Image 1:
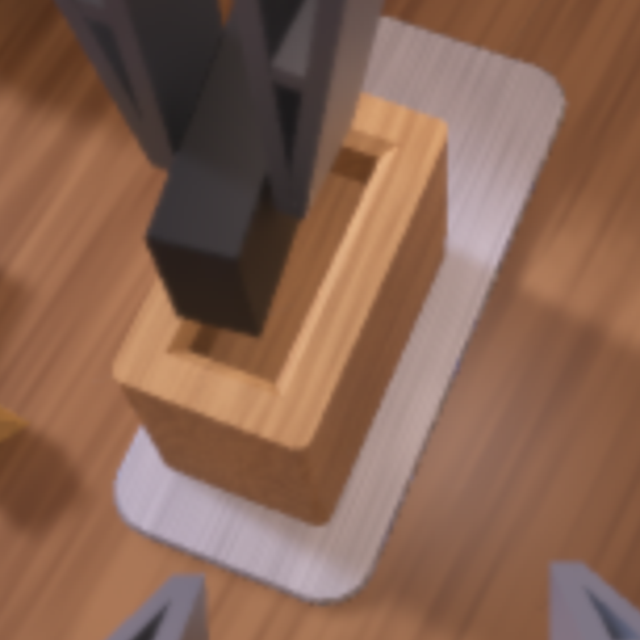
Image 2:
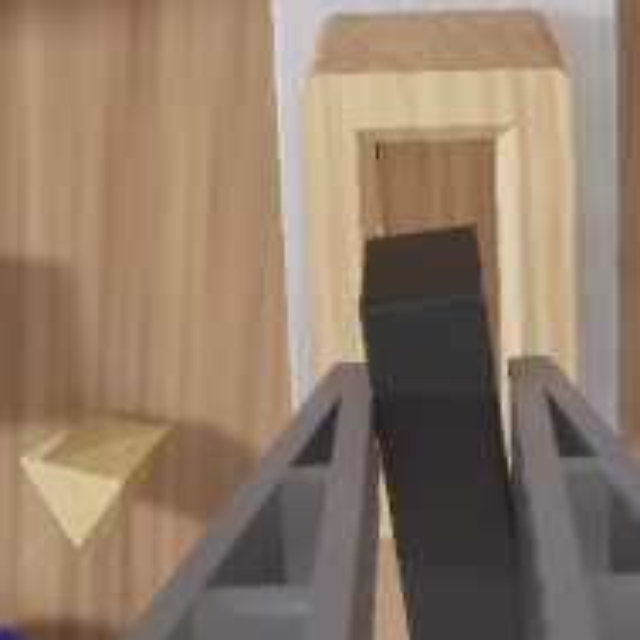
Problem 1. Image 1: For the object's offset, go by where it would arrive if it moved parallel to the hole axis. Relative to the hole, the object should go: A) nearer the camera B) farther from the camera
B

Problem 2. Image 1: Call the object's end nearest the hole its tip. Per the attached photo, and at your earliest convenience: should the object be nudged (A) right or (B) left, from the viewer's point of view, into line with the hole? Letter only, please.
A

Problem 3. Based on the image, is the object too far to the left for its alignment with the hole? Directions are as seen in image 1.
Yes

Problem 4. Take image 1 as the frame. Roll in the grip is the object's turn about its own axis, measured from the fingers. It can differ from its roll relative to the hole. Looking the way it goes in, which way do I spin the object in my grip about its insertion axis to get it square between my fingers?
Clockwise

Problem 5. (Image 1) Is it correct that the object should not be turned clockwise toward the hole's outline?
No

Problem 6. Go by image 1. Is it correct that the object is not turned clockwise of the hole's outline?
Yes

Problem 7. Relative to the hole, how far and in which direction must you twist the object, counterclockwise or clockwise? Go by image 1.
Twist it 6° clockwise.
